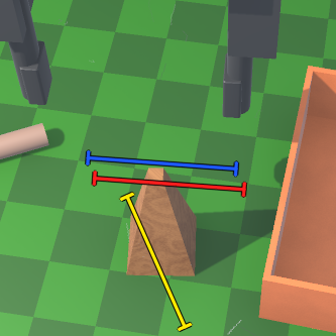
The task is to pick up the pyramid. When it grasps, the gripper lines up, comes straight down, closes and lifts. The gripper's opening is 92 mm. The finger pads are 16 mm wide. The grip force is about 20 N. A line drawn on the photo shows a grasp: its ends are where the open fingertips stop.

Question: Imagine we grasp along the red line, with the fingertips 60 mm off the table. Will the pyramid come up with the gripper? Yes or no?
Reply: Yes
